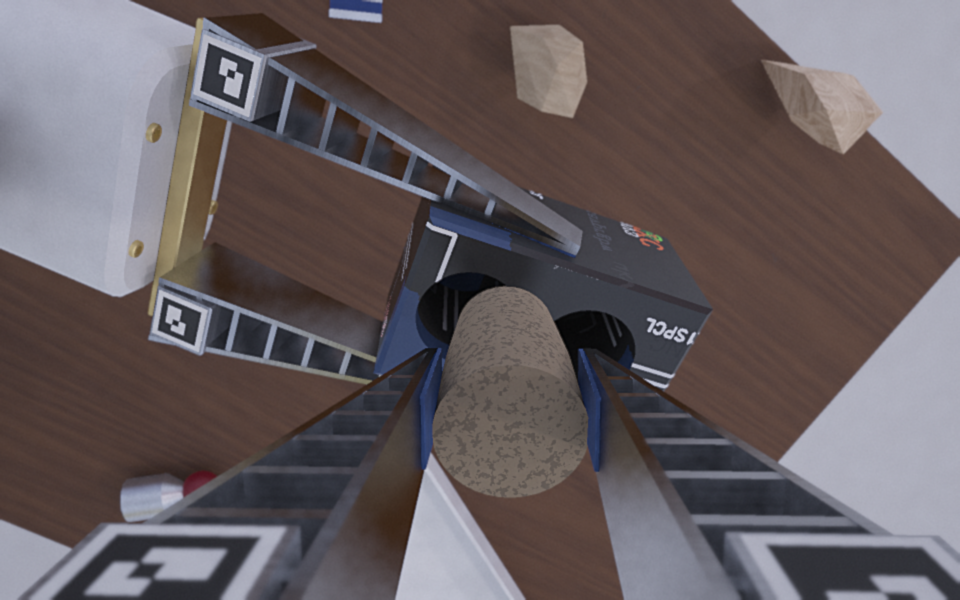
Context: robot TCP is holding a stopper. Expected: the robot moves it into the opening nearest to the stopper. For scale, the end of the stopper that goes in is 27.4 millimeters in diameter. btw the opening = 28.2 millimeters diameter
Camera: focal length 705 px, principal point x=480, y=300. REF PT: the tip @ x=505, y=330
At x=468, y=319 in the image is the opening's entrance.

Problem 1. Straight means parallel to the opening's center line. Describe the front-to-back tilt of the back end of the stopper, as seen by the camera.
Leaning toward the camera

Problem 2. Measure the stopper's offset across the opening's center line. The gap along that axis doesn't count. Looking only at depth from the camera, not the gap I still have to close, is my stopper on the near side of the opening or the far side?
It's on the near side.

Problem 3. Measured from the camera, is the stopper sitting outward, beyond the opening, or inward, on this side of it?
Inward

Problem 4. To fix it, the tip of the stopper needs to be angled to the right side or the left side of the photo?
It needs to be angled to the left side.

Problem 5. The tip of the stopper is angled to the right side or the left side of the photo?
It is angled to the right side.

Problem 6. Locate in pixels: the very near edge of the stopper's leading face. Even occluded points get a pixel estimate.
x=502, y=286

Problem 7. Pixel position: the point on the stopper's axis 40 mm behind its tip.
x=510, y=425

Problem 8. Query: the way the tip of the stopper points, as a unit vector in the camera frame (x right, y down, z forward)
[0.01, -0.40, 0.91]

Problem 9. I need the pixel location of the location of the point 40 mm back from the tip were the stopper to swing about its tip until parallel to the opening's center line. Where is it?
x=517, y=439

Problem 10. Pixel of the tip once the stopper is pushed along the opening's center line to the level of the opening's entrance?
x=501, y=297
